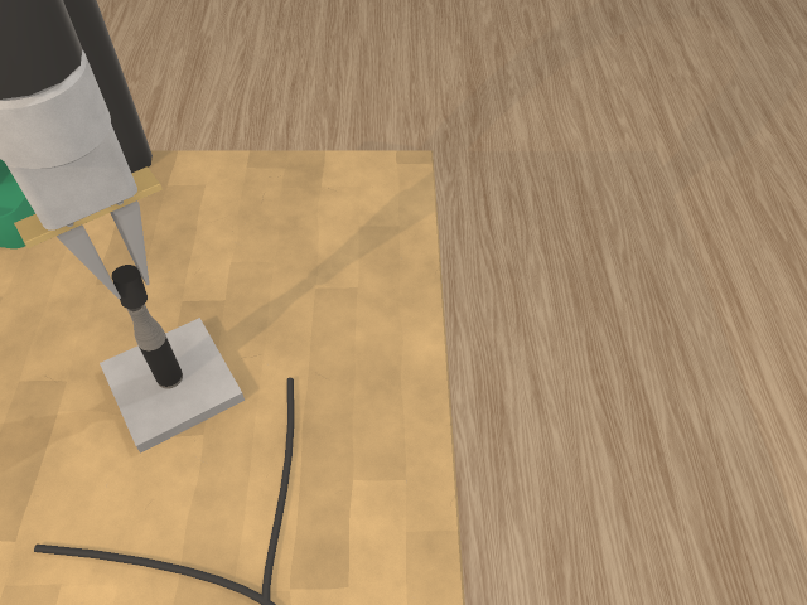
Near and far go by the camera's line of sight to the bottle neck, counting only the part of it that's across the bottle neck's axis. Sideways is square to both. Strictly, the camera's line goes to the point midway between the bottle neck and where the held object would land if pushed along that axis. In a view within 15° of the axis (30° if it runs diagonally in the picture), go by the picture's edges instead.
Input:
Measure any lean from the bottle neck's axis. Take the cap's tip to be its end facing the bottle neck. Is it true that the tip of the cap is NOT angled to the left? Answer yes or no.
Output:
no
